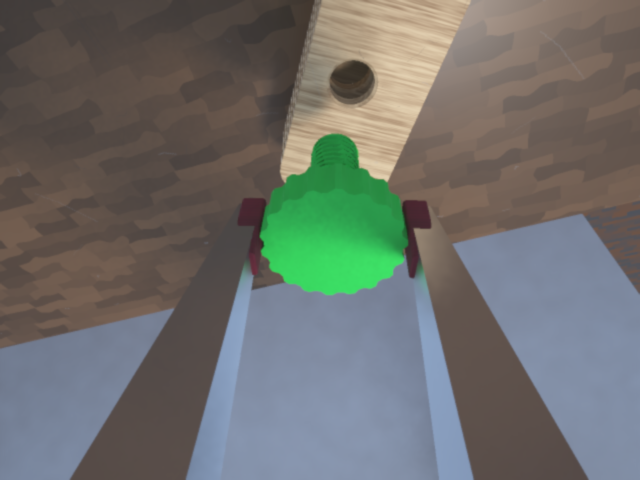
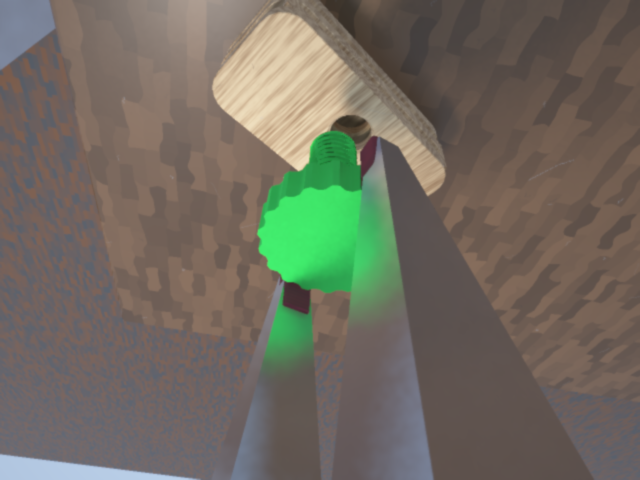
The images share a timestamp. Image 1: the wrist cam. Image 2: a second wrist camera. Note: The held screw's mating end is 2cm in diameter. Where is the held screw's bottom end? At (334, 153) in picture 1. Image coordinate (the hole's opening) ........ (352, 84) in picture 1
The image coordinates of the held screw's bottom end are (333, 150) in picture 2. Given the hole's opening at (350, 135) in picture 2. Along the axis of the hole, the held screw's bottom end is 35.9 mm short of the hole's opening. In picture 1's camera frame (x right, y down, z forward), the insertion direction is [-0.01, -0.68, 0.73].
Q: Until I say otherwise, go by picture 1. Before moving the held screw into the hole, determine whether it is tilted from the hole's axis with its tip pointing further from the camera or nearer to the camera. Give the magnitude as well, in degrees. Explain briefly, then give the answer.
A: Tip at (334, 153)
50 mm back along its center line: (333, 232)
If it were straight, that would be at (340, 233)
The difference has a component of 0.7 px nearer to the camera
At about 2.18 px/mm, that's 0.7 / 2.18 = 0.3 mm
Its tail end leans asin(0.3 / 50) = 0° that way
Answer: 0°
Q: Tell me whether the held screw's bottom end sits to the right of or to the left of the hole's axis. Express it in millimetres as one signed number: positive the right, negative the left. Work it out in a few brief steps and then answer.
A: Tip at (334, 153), hole at (352, 84)
Gap along the axis ≈ 35.9 mm
Pushed straight in, it lands at (332, 112)
Its miss has a component of 23.2 px to the left
Scale that way ≈ 2.13 px/mm
Offset = 23.2 / 2.13 = 10.9 mm
Answer: -10.9
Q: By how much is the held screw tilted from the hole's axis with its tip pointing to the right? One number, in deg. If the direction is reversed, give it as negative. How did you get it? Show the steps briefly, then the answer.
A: Tip at (334, 153)
50 mm back along its center line: (333, 232)
If it were straight, that would be at (340, 233)
The difference has a component of 6.9 px to the left
At about 2.96 px/mm, that's 6.9 / 2.96 = 2.3 mm
Its tail end leans asin(2.3 / 50) = 3° that way, so its tip points to the right
Answer: 3
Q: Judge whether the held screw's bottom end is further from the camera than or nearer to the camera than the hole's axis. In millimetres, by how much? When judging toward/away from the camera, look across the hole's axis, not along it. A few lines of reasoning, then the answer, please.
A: Picture 1: tip at (334, 153), hole at (352, 84)
Picture 2: tip at (333, 150), hole at (350, 135)
Let g be the gap along the axis, d the offset away from picture 1's camera, and s the offset to the right in picture 1
s ≈ -10.9 mm
In picture 1 it looks 25.6 mm out along the axis: 0.41 g + 0.91 d + 0.06 s = 25.6
In picture 2 it looks 6.3 mm out along the axis: 0.53 g - 0.34 d + 0.77 s = 6.3
Solving: g = 35.9 mm, d = 12.7 mm
Answer: further, 12.7 mm
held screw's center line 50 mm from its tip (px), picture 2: (331, 230)
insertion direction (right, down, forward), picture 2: [0.06, -0.71, 0.70]
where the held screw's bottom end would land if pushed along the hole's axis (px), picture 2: (336, 107)
